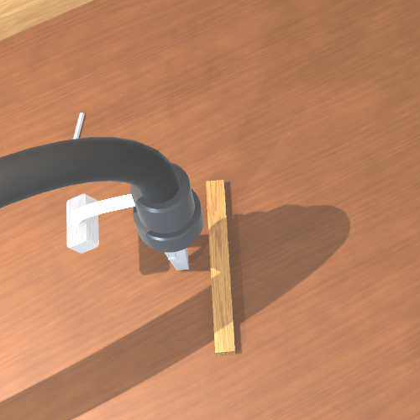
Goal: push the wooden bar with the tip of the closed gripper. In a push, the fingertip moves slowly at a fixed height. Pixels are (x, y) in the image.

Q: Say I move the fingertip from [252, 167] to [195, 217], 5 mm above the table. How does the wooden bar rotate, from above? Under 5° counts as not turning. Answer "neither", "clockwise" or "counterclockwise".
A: counterclockwise
